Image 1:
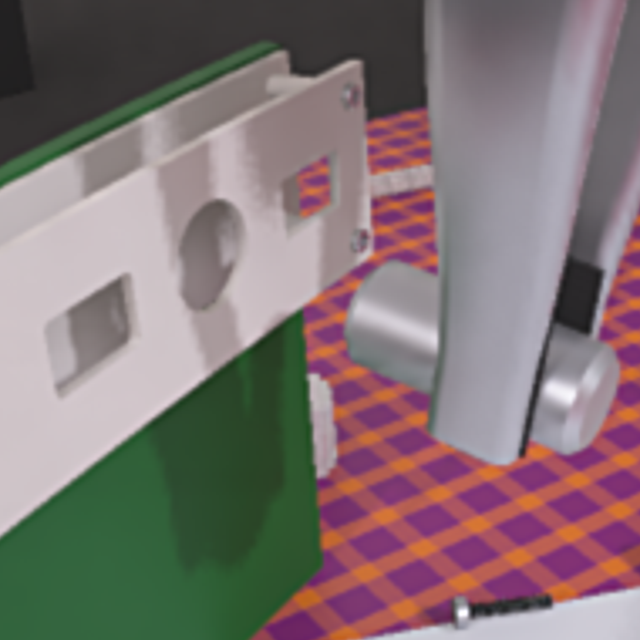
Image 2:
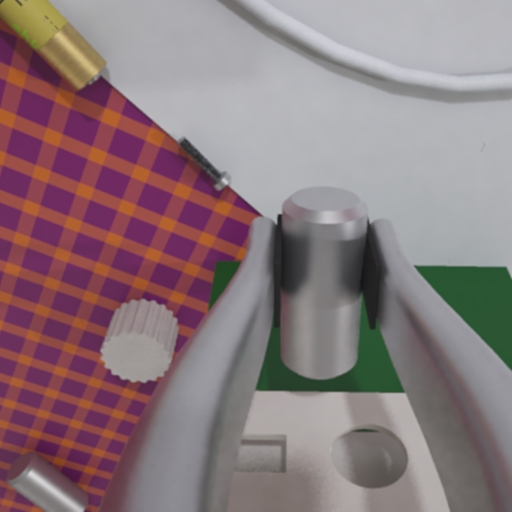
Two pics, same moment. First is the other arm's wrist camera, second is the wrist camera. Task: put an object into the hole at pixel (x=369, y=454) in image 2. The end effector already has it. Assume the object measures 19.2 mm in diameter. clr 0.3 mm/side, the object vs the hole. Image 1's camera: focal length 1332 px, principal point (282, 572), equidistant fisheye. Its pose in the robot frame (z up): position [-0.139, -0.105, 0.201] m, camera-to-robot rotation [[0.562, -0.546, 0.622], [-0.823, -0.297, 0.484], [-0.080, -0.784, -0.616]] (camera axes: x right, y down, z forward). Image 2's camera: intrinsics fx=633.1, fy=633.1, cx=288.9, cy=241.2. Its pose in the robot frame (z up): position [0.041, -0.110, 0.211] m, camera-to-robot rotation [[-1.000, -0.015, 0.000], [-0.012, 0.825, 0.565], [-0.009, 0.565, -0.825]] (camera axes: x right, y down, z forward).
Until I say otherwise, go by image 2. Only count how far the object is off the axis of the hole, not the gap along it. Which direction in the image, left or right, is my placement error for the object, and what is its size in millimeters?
Left, 14.8 mm
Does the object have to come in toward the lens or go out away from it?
in
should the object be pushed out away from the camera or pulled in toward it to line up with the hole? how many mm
pulled in toward the camera, 9.5 mm
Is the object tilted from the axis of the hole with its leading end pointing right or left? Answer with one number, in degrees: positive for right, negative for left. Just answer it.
1
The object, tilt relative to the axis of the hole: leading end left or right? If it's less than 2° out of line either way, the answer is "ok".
ok
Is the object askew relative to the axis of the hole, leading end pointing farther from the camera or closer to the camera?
closer
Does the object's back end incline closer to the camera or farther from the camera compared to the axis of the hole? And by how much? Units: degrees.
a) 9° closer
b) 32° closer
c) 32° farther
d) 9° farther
d
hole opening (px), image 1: (213, 256)
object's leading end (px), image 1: (368, 308)
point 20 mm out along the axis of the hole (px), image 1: (312, 278)
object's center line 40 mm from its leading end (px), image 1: (578, 396)
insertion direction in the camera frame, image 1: [-0.82, -0.30, 0.48]
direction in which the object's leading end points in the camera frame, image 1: [-0.82, -0.42, 0.38]
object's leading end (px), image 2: (318, 360)
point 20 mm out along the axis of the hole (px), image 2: (376, 401)
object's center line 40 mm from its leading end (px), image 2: (324, 213)
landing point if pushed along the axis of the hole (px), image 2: (315, 418)
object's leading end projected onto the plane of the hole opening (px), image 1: (264, 285)
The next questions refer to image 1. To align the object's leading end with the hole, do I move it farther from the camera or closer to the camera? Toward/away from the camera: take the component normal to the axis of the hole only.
closer
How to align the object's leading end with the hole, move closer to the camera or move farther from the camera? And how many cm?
closer, 1.74 cm
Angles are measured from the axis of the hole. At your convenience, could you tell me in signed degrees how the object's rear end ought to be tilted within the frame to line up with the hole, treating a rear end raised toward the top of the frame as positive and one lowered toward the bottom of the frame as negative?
+8°
